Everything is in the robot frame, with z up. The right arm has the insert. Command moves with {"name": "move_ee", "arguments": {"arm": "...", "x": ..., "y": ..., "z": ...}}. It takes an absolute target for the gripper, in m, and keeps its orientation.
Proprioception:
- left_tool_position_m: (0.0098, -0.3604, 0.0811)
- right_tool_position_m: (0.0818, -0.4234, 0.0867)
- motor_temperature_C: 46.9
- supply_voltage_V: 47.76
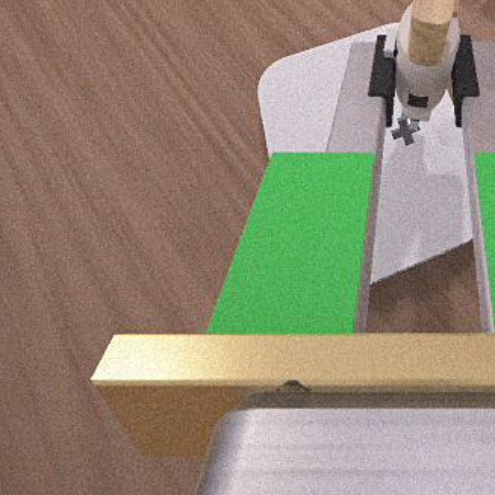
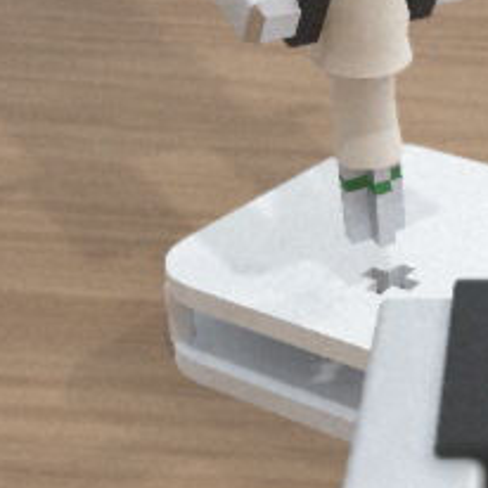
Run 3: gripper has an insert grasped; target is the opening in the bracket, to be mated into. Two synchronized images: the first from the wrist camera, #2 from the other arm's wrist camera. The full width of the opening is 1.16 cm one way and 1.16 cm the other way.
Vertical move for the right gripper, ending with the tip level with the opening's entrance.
{"name": "move_ee", "arguments": {"arm": "right", "x": 0.0818, "y": -0.4234, "z": 0.0747}}

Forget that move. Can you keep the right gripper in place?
{"name": "move_ee", "arguments": {"arm": "right", "x": 0.0818, "y": -0.4234, "z": 0.0867}}
